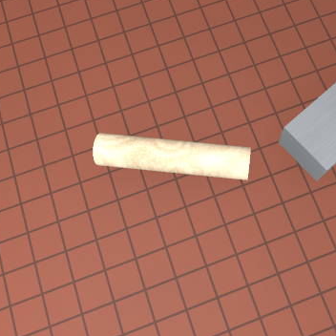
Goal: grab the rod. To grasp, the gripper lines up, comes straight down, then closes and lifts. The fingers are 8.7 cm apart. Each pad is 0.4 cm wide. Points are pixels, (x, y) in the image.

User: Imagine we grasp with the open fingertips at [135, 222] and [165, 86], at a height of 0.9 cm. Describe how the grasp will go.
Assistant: It's held firmly, and lifts cleanly.
